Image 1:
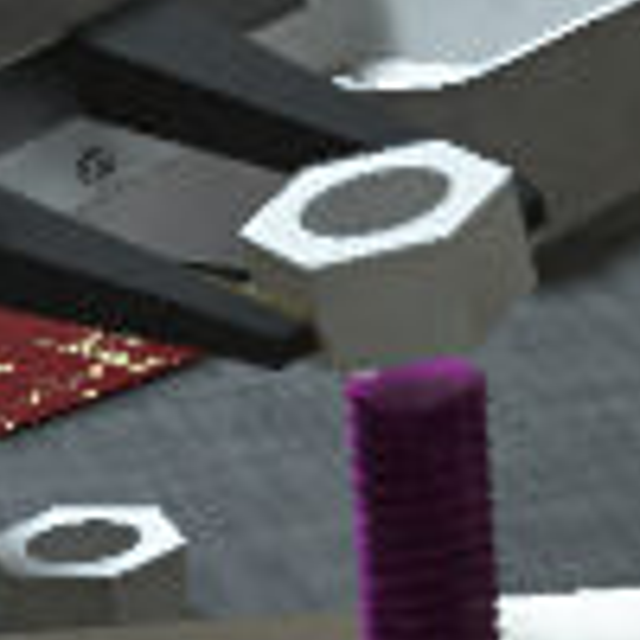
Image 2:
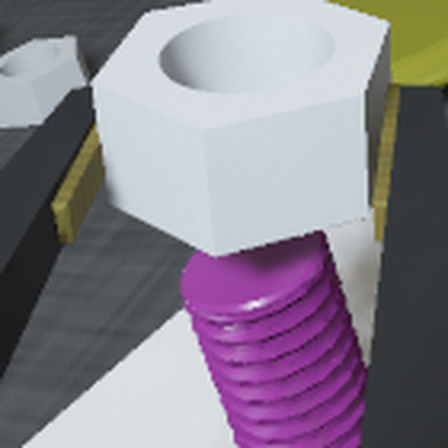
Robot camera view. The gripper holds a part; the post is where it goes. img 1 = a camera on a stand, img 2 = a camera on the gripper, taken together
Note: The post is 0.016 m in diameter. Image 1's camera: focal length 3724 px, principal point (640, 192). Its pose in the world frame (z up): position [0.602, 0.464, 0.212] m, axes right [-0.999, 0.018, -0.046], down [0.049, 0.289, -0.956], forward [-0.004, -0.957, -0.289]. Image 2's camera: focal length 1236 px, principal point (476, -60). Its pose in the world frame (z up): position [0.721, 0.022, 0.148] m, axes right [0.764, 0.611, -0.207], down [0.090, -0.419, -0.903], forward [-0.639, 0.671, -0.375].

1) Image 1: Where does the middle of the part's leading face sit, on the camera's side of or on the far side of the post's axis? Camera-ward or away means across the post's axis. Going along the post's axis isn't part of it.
Camera's side
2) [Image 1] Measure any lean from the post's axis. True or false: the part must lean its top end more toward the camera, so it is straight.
False
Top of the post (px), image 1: (415, 379)
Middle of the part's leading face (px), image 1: (404, 314)
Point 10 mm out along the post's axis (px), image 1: (409, 292)
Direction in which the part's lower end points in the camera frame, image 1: [0.20, 0.89, 0.41]
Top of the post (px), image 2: (252, 258)
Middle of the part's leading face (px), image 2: (257, 169)
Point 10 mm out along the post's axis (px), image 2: (224, 177)
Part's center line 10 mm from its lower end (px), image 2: (250, 83)
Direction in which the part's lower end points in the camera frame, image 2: [0.00, 0.92, 0.38]
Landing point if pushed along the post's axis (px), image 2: (280, 239)
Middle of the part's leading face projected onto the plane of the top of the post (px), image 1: (409, 390)
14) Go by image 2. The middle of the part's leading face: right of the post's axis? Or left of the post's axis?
Right
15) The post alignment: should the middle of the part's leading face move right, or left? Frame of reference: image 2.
Left
